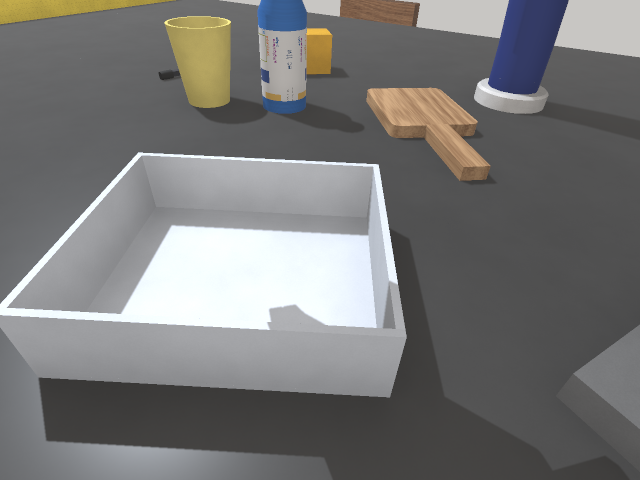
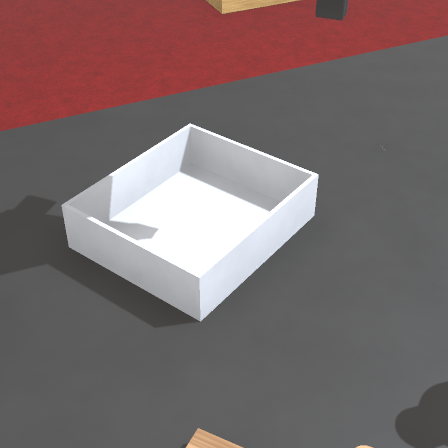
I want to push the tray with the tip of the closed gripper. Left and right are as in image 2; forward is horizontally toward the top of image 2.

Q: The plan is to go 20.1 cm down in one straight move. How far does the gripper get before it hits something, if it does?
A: About 15.4 cm
